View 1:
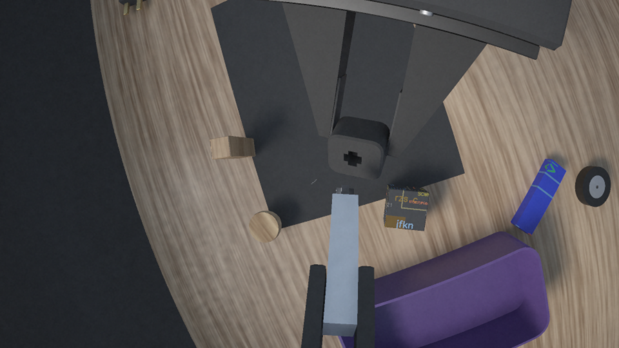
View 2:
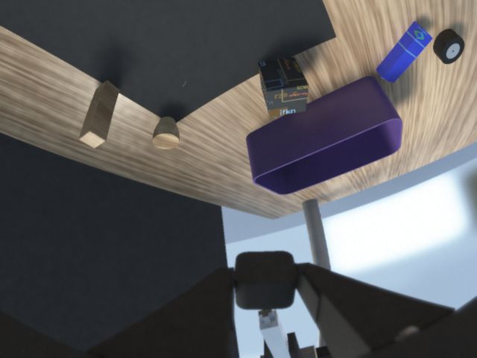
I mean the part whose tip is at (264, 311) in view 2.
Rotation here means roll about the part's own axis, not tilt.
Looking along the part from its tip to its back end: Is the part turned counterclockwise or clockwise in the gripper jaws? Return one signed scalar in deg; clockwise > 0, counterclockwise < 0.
-2.6

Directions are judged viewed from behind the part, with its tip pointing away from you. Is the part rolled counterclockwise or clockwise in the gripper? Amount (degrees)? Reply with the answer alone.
clockwise, 2.6°

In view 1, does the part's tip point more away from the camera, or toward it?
away
